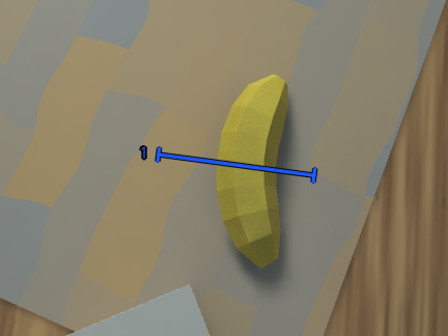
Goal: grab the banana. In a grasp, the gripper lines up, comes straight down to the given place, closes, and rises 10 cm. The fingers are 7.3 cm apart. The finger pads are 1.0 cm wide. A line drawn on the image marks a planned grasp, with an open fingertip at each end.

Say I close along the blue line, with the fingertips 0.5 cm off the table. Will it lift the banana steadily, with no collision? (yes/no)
yes
